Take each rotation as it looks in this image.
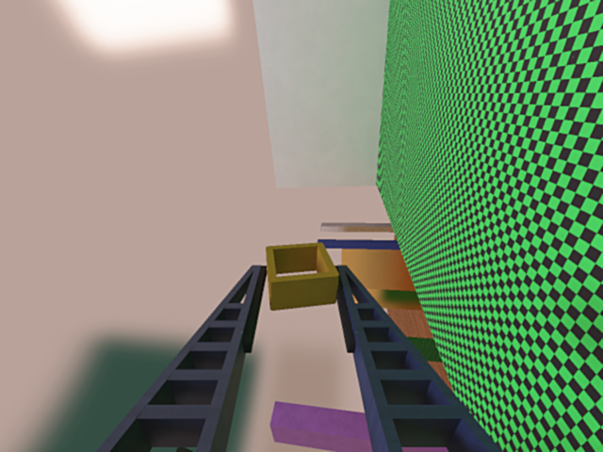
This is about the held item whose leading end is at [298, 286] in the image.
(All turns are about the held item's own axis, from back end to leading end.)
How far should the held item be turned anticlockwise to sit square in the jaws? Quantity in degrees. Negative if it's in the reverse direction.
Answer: -9

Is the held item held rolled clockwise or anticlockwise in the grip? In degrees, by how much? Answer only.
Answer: 9° anticlockwise
